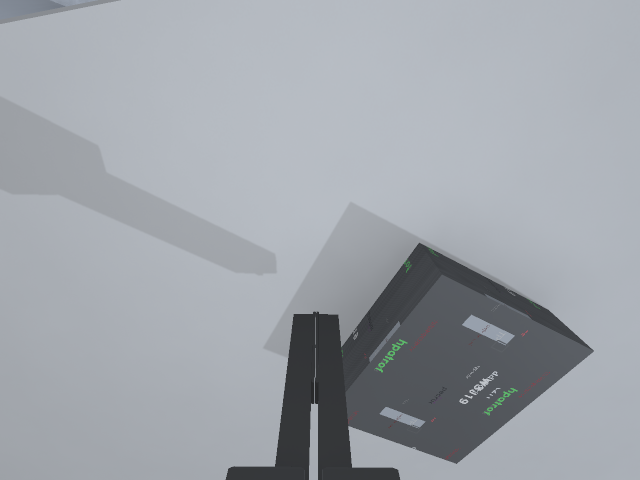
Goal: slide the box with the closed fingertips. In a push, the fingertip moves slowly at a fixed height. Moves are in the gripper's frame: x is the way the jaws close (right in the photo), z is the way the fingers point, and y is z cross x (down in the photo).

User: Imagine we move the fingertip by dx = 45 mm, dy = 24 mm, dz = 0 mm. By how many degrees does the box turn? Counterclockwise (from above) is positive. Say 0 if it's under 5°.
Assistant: 0

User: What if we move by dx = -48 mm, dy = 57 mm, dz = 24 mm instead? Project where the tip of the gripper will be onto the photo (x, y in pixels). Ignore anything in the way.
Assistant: (238, 367)

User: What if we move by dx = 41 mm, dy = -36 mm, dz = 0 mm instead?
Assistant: (412, 254)
